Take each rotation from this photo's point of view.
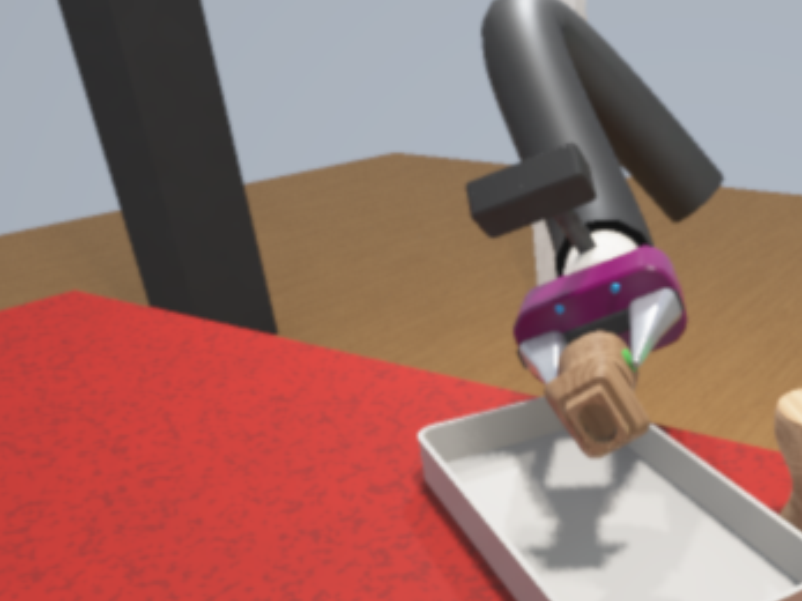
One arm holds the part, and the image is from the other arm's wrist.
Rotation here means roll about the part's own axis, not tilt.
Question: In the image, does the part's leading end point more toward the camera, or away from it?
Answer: Toward
